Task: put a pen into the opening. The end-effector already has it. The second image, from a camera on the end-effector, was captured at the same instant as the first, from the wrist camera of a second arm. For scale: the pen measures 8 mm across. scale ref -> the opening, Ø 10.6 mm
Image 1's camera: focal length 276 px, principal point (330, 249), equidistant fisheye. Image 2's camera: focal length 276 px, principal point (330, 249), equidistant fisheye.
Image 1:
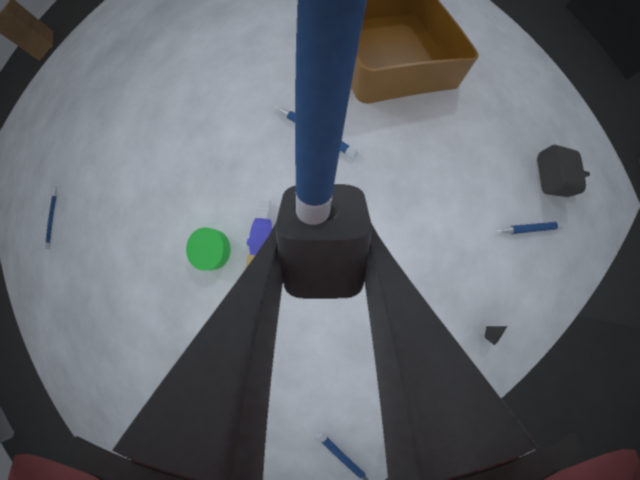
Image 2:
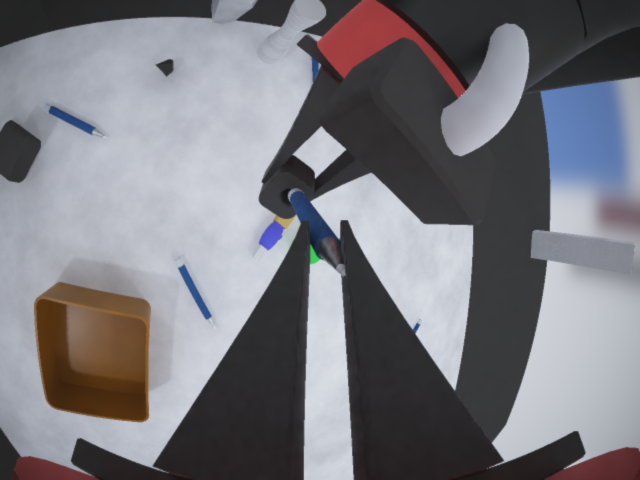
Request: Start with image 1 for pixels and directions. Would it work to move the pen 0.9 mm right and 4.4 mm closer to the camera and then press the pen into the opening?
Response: Not yet. That move goes the wrong way. Tilt the pen's rear end 3° left and 24° farther from the camera, pivoting on its leading end. Shift the pen 0.9 mm right and 4.4 mm farther from the camera. Then push it straight in.
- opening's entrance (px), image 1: (316, 209)
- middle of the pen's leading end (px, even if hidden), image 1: (312, 212)
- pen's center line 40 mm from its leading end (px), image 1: (326, 53)
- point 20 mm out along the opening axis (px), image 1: (315, 134)
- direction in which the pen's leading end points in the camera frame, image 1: [-0.09, 0.42, 0.90]
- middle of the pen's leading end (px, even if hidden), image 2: (295, 195)
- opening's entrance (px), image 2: (289, 197)
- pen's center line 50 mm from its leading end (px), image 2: (314, 225)
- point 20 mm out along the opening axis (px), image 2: (285, 221)
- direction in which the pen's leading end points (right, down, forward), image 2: [-0.25, -0.40, 0.88]
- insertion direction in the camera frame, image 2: [-0.02, -0.71, 0.71]
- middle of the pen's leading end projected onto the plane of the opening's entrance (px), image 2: (295, 193)
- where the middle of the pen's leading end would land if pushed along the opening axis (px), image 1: (312, 218)

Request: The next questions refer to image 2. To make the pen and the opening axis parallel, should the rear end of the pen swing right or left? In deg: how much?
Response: left, 9°

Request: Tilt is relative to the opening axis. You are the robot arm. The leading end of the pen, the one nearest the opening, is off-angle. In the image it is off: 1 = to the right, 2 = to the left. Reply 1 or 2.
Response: 2
